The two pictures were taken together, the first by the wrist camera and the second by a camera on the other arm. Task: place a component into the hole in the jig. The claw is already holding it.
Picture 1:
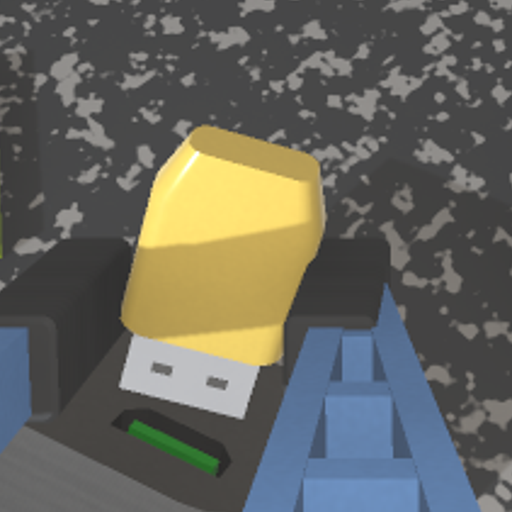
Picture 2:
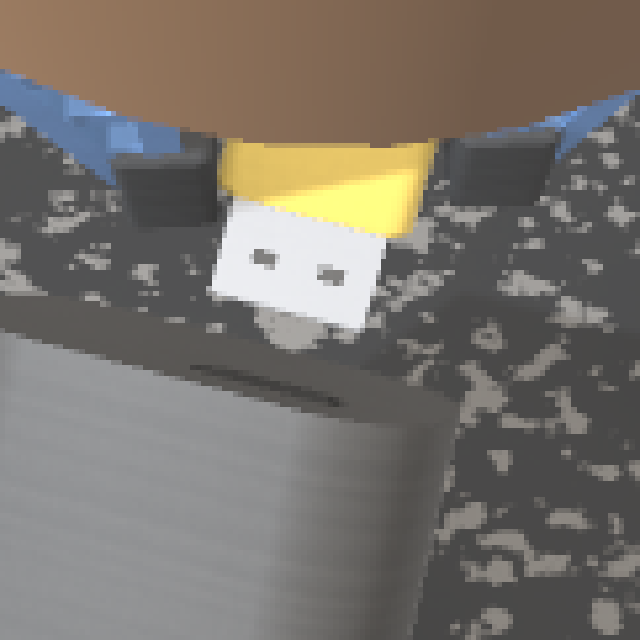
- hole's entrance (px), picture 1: (175, 438)
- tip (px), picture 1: (184, 391)
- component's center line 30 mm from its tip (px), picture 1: (249, 172)
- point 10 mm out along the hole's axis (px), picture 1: (189, 370)
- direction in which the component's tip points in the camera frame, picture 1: [-0.31, 0.85, 0.43]
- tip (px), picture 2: (285, 308)
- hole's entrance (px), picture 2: (269, 384)
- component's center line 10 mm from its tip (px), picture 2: (314, 200)
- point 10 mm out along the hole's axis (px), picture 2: (292, 275)
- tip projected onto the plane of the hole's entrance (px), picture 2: (269, 384)
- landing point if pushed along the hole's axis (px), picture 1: (174, 438)

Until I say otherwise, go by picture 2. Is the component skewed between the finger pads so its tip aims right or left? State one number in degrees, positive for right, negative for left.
-18

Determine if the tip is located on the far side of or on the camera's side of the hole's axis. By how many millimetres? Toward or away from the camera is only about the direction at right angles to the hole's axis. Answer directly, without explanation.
0 mm

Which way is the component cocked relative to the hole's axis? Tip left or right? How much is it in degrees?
left, 4°

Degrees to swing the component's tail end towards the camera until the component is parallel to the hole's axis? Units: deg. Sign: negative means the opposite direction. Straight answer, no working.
-1

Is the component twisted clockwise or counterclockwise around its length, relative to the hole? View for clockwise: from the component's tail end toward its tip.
counterclockwise

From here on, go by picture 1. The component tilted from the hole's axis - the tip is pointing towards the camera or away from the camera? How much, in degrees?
away, 1°
